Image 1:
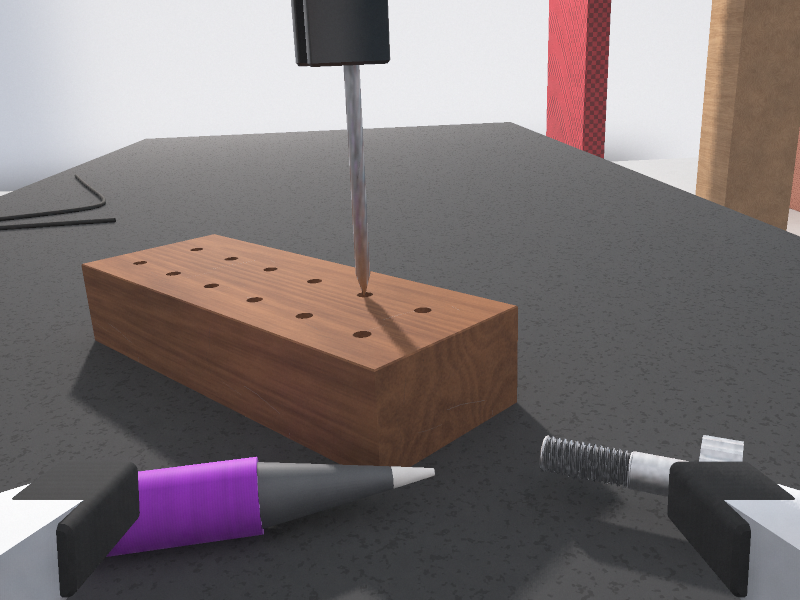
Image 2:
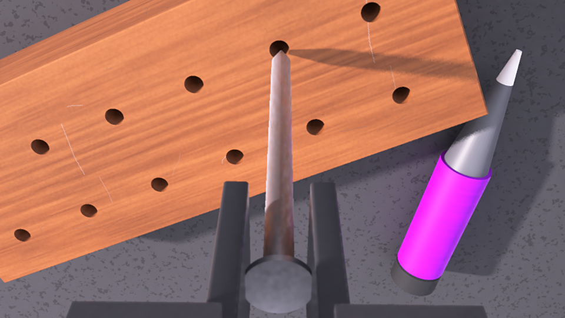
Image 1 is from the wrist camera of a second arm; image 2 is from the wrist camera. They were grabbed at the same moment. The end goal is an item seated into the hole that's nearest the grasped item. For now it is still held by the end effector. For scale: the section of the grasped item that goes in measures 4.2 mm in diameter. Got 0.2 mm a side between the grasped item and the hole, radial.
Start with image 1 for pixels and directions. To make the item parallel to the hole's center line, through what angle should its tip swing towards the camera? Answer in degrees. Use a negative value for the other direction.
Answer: 0.7
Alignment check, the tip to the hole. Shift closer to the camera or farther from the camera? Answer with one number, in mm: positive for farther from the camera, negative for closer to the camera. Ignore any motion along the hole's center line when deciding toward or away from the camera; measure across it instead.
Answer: 0.5
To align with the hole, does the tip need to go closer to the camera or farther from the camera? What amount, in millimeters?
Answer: farther, 0.5 mm
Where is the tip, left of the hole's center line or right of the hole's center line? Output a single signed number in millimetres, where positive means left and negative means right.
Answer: 0.2
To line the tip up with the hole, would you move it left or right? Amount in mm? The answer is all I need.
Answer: right, 0.2 mm
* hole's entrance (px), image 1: [364, 294]
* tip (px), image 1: [364, 294]
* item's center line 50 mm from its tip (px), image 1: [354, 114]
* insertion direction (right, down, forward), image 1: [0.04, 0.95, 0.31]
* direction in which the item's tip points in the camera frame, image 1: [0.04, 0.95, 0.32]
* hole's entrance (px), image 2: [279, 49]
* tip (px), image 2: [281, 51]
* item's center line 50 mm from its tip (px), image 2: [279, 174]
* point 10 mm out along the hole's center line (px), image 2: [278, 67]
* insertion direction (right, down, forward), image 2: [0.02, -0.54, 0.84]
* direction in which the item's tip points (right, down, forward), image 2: [0.00, -0.54, 0.84]
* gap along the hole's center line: 0.2 mm
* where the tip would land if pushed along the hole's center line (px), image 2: [281, 51]
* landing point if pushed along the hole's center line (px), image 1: [364, 295]
